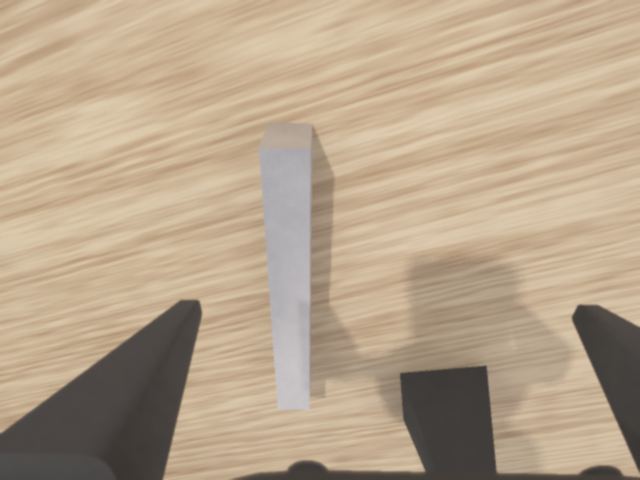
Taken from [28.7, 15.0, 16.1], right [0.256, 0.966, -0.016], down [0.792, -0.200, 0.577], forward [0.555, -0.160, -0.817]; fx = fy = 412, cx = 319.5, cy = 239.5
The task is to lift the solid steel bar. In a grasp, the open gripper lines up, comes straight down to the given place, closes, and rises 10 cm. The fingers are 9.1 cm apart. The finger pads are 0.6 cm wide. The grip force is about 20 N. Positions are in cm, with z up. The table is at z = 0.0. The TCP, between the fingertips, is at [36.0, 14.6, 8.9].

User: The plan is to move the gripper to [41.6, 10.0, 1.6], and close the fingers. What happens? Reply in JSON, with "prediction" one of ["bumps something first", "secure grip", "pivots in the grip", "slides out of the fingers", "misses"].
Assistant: {"prediction": "secure grip"}
